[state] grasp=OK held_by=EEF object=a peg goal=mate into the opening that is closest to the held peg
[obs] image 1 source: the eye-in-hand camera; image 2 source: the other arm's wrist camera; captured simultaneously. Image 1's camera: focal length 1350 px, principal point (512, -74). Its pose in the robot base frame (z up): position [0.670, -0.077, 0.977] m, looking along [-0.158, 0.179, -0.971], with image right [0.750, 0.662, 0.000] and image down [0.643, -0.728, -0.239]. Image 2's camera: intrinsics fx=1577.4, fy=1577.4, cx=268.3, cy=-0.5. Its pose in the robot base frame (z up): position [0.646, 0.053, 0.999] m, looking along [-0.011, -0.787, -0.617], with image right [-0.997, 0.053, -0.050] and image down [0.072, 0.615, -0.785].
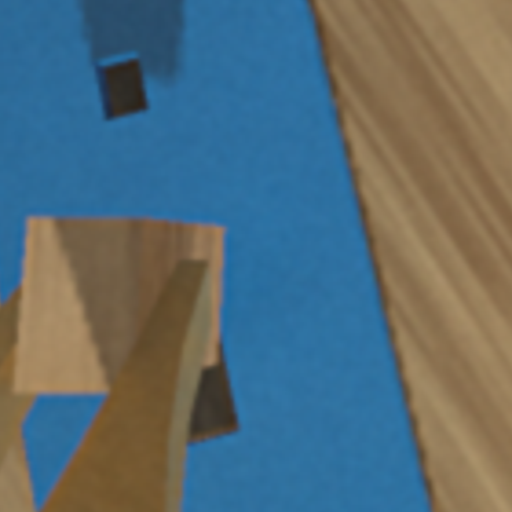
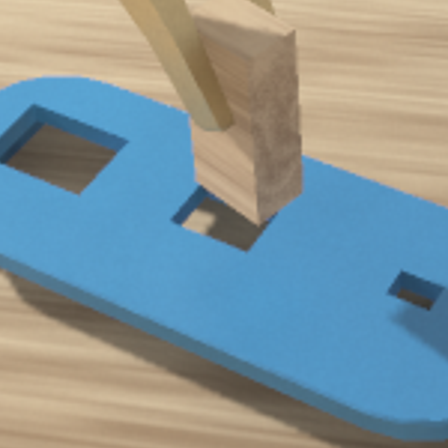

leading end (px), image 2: (249, 186)
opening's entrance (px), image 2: (225, 215)
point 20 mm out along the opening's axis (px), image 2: (215, 112)
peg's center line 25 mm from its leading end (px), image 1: (93, 302)
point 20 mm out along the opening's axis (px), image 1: (124, 397)
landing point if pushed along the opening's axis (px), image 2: (255, 252)
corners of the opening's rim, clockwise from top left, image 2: (204, 179), (281, 209), (247, 252), (169, 221)
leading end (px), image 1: (174, 294)

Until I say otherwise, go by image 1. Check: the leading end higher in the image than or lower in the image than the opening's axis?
higher

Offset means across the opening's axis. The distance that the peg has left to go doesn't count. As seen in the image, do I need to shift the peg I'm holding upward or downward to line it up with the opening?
downward
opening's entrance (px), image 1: (180, 377)

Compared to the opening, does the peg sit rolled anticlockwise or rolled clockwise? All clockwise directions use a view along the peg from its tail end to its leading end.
clockwise

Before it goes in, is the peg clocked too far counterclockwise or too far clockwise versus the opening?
clockwise
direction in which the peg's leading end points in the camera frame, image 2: [0.05, 0.79, 0.62]
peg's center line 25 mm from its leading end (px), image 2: (238, 45)
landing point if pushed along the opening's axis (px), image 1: (205, 290)
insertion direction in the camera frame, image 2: [0.05, 0.79, 0.62]

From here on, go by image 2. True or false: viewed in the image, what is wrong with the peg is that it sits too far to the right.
True

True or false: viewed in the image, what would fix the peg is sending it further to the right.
False
